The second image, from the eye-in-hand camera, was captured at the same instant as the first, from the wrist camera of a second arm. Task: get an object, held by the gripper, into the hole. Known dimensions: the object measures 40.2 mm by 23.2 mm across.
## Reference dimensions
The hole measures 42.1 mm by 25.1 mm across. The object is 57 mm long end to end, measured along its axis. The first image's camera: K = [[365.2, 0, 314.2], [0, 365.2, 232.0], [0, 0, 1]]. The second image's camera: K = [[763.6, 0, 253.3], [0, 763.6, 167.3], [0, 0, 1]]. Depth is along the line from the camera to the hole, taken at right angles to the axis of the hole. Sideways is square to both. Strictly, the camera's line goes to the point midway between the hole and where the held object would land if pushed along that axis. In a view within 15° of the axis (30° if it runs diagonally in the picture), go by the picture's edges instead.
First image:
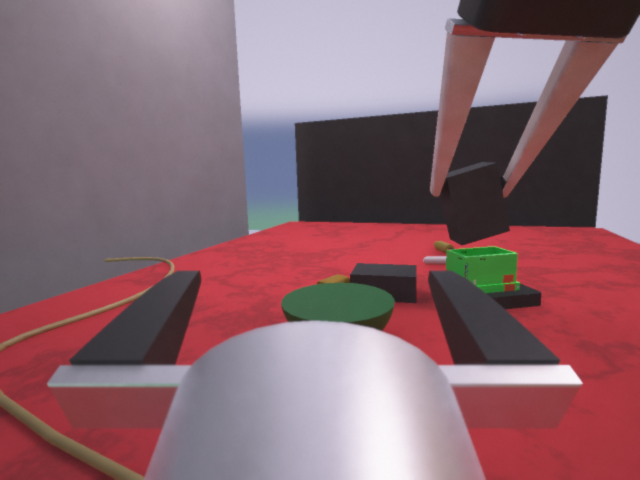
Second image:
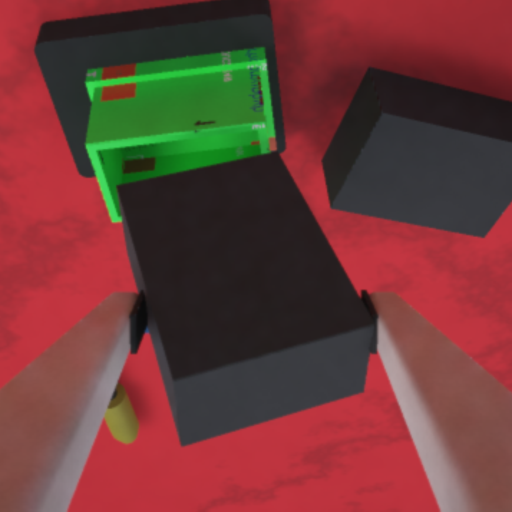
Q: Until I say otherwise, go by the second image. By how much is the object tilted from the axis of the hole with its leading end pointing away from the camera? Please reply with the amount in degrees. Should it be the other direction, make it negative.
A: +3
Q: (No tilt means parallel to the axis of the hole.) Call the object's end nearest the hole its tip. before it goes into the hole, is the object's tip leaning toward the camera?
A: no
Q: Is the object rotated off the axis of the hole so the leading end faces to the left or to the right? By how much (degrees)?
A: Left, 15°
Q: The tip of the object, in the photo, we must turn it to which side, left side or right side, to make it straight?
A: right
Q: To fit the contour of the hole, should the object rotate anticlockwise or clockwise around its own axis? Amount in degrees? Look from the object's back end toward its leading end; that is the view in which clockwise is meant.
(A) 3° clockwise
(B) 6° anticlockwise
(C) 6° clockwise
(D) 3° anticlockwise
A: B
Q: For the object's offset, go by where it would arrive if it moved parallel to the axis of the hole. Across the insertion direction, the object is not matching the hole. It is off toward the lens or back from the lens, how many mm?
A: Toward the lens, 4.2 mm.
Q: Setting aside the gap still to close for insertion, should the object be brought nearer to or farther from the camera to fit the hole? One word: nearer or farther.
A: farther
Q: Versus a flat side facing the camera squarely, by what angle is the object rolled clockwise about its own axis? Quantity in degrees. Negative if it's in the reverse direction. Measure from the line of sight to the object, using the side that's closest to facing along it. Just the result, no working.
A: +13
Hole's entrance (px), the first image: (480, 251)
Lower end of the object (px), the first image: (478, 235)
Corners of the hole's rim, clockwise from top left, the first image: (450, 249), (494, 246), (513, 252), (466, 256)
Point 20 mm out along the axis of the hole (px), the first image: (481, 227)
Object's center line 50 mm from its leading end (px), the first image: (466, 177)
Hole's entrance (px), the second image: (185, 175)
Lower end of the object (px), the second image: (200, 202)
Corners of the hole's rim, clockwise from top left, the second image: (95, 150), (258, 130), (267, 199), (118, 217)
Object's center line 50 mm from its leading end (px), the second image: (265, 361)
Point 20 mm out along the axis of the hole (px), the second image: (184, 230)
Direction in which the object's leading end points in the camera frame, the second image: [-0.31, -0.61, 0.72]
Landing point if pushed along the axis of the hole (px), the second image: (200, 163)
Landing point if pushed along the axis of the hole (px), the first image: (478, 252)
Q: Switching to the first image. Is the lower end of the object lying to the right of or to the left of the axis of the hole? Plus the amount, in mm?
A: Left, 2.0 mm
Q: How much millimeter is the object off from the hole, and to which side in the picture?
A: 2.0 mm to the left
